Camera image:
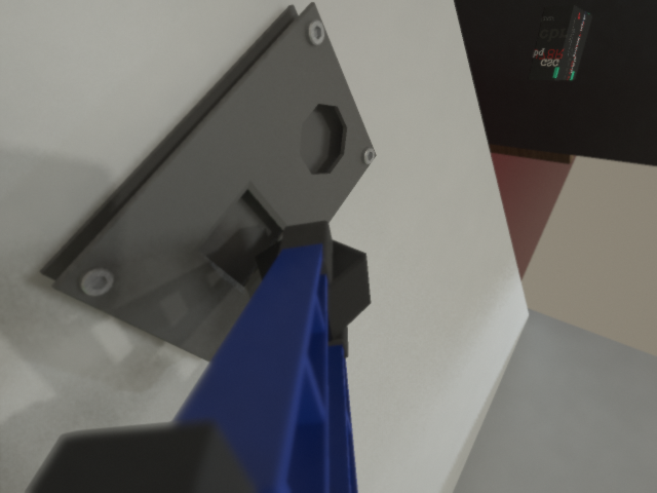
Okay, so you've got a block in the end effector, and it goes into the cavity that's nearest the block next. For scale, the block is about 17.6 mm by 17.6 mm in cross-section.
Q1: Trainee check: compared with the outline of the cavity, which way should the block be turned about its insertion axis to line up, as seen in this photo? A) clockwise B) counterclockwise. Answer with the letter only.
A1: B
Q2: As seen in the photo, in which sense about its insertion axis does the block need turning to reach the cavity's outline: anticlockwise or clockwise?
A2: anticlockwise
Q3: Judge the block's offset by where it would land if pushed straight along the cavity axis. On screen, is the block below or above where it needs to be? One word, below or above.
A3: below
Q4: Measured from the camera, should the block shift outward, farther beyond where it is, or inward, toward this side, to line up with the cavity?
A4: Inward
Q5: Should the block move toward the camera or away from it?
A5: toward
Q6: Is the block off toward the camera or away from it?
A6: away
